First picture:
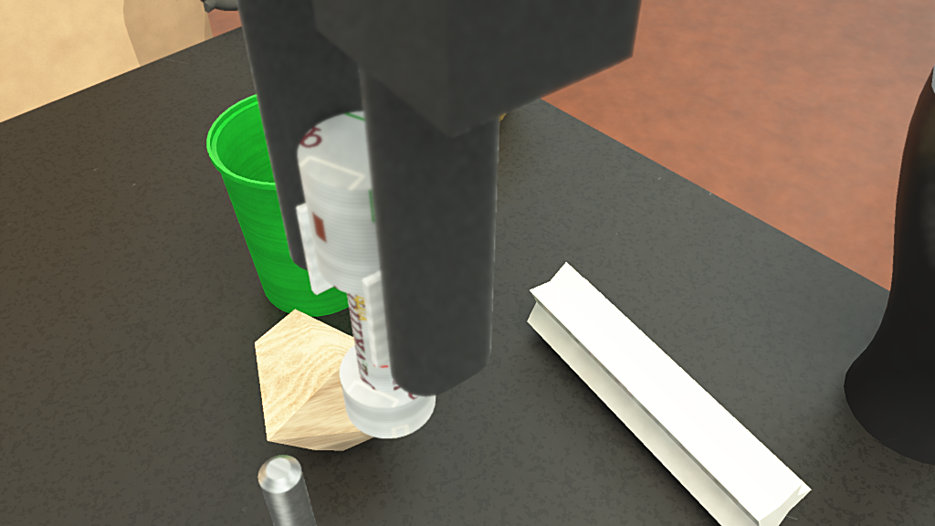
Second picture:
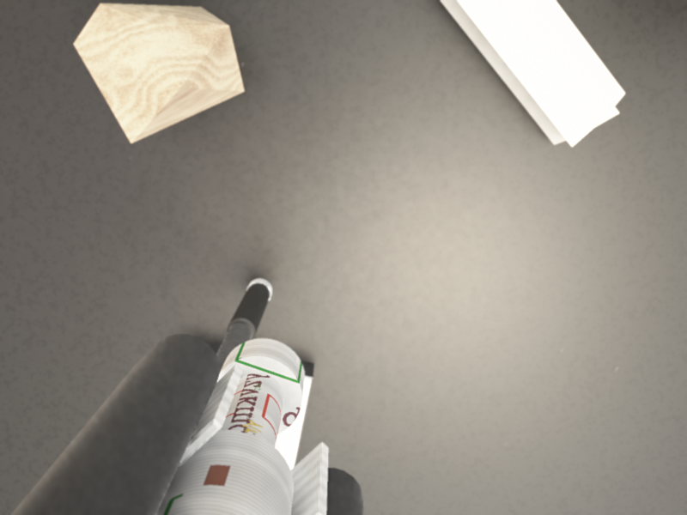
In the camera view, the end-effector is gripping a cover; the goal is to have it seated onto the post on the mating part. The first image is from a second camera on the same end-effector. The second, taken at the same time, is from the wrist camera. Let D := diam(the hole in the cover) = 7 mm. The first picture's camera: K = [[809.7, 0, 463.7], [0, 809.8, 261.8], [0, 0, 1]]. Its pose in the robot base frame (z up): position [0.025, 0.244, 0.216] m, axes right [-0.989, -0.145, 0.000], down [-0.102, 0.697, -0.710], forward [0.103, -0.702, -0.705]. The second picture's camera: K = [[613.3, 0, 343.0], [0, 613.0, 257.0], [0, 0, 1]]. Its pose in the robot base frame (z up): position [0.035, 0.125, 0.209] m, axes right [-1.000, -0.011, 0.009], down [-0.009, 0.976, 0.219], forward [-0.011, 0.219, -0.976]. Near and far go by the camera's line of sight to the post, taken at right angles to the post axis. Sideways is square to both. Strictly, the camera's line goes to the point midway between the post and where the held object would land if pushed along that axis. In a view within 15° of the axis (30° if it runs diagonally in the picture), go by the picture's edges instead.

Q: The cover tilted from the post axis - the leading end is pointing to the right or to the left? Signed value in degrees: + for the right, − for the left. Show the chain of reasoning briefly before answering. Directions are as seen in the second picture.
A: Leading end at (263, 376)
30 mm back along its center line: (235, 472)
If it were straight, that would be at (235, 472)
The difference has a component of 0.0 px to the right
At about 7.8 px/mm, that's 0.0 / 7.8 = 0.0 mm
Its tail end leans asin(0.0 / 30) = 0° that way
So: 0
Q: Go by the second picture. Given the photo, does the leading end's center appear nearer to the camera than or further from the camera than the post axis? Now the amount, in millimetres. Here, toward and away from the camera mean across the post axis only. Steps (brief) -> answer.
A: The second picture: leading end at (263, 376), post at (186, 450)
The first picture: leading end at (390, 400), post at (278, 468)
Let g be the gap along the axis, d the offset away from the second picture's camera, and s the offset to the right in the second picture
s ≈ 8.0 mm
In the second picture it looks -16.0 mm out along the axis: 0.54 g + 0.84 d - 0.05 s = -16.0
In the first picture it looks 4.2 mm out along the axis: 0.55 g - 0.51 d - 0.67 s = 4.2
Solving: g = 0.1 mm, d = -18.6 mm
So: Nearer, 18.6 mm
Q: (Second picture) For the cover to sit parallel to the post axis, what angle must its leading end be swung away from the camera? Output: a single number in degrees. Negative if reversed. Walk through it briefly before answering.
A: Leading end at (263, 376)
30 mm back along its center line: (235, 472)
If it were straight, that would be at (235, 472)
The difference has a component of 0.0 px further from the camera
At about 7.03 px/mm, that's 0.0 / 7.03 = 0.0 mm
Its tail end leans asin(0.0 / 30) = 0° that way
So: 0
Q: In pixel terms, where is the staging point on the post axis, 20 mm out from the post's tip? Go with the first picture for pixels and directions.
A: (254, 389)
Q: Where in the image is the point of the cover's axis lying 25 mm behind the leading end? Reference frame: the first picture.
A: (379, 295)
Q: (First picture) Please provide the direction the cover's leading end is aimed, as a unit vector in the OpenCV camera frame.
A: [0.00, 0.71, 0.70]
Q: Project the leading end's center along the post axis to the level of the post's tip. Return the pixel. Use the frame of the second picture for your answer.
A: (263, 376)
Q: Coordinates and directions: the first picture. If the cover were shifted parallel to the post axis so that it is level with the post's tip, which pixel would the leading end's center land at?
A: (390, 401)
